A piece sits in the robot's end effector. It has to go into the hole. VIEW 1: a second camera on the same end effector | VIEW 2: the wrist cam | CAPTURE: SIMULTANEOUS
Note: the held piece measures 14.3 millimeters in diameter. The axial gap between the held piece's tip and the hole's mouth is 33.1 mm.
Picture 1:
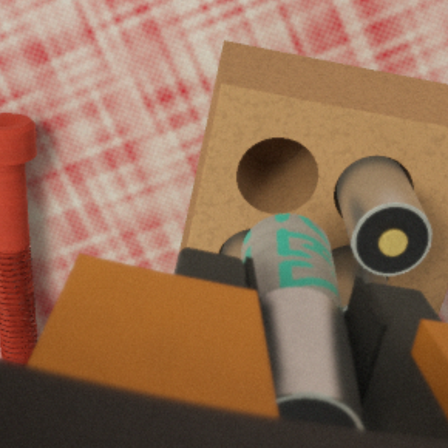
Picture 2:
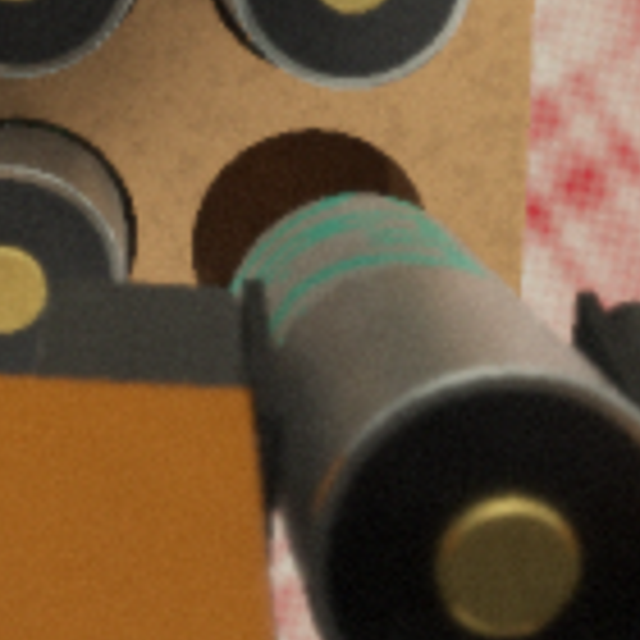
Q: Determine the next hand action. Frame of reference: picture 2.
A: It's lined up and straight, so slide it straight in.
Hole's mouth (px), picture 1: (277, 176)
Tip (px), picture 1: (285, 253)
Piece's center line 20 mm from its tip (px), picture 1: (291, 314)
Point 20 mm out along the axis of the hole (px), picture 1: (282, 217)
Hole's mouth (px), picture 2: (311, 246)
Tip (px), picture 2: (356, 322)
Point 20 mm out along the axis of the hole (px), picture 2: (335, 293)
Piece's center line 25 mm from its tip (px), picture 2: (415, 417)
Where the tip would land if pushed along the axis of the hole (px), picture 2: (312, 239)
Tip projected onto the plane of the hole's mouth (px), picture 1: (276, 178)
